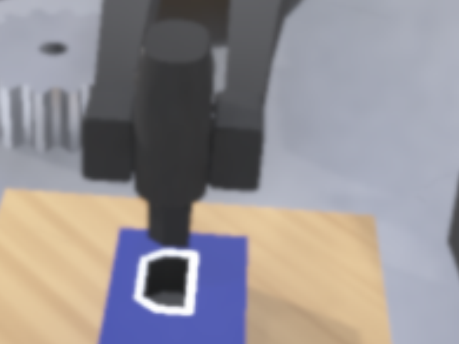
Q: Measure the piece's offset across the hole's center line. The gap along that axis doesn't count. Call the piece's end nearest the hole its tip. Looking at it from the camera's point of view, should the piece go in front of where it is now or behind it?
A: front
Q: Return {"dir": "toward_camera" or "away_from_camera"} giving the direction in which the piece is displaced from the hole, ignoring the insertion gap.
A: {"dir": "away_from_camera"}
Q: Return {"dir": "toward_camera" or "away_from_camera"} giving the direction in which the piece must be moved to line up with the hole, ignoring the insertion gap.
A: {"dir": "toward_camera"}
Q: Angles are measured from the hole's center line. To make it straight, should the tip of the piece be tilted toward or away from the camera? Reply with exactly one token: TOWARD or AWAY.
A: TOWARD
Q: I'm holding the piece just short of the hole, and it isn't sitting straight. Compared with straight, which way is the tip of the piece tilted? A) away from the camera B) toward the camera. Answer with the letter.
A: A
